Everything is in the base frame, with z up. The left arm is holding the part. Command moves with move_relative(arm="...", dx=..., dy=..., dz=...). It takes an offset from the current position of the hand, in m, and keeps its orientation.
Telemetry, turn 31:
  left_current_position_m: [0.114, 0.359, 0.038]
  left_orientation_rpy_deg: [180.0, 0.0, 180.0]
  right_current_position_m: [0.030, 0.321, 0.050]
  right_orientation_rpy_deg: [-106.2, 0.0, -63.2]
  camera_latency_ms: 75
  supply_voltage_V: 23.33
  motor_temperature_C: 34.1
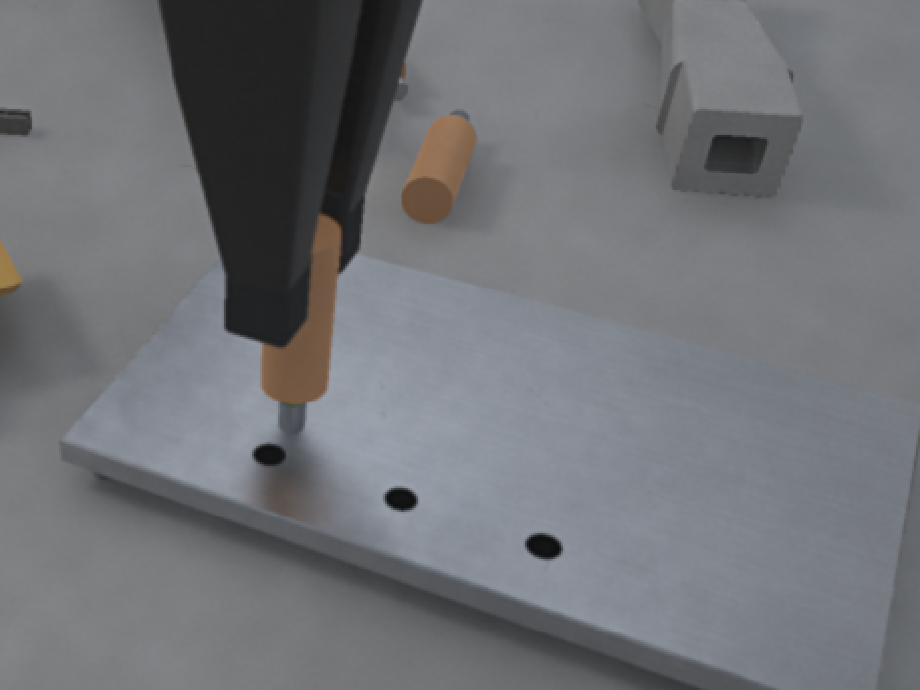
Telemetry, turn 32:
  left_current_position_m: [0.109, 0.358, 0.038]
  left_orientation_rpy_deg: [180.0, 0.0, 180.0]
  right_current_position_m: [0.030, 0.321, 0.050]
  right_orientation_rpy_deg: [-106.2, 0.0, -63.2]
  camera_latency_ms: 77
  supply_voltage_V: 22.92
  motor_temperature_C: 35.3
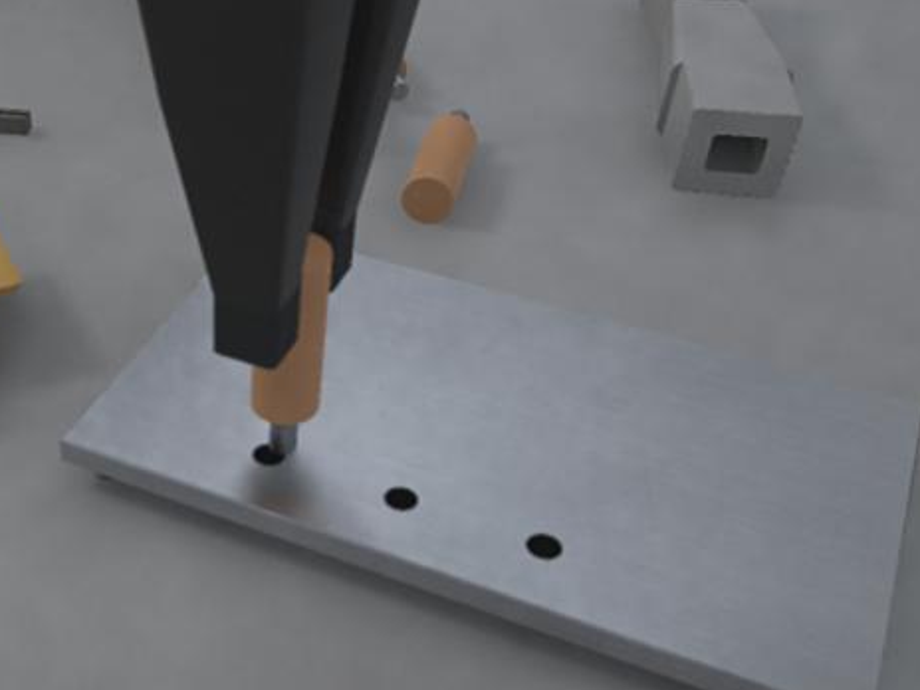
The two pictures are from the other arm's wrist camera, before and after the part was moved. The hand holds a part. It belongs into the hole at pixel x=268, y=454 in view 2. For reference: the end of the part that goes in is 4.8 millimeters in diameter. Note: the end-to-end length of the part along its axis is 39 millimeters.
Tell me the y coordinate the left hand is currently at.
0.358

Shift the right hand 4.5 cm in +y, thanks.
move_relative(arm="right", dx=0.000, dy=0.045, dz=0.000)

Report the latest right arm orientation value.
[-106.2, 0.0, -63.2]
